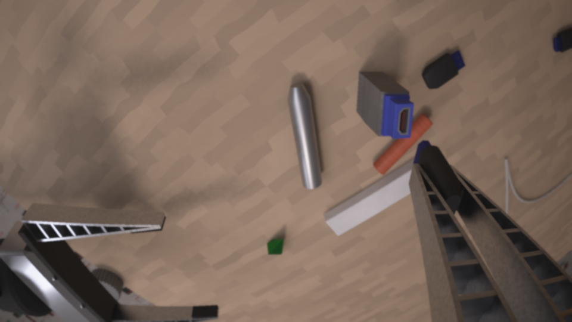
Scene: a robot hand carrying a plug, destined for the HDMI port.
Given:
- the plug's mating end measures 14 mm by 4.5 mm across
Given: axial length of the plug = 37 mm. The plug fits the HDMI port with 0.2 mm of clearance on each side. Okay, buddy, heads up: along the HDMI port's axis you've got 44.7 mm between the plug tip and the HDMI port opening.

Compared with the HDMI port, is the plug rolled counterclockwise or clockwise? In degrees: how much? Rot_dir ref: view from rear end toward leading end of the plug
2° clockwise

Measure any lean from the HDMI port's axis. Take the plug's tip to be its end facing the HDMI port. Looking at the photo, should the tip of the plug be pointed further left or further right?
It should be pointed further left.

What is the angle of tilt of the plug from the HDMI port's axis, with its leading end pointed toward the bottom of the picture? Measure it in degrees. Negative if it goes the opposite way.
-9

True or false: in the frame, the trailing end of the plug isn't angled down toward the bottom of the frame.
False

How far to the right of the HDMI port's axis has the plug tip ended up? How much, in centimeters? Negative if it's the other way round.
-1.3

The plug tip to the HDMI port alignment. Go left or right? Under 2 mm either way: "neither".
right

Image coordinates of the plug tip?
(420, 153)

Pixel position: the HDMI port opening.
(403, 121)

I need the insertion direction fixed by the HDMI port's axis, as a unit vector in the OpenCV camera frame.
[-0.09, -0.42, 0.91]

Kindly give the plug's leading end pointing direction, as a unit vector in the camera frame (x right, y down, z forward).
[0.04, -0.56, 0.83]

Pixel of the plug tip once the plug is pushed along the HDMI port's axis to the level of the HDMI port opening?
(383, 122)

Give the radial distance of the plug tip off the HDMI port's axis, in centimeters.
1.3
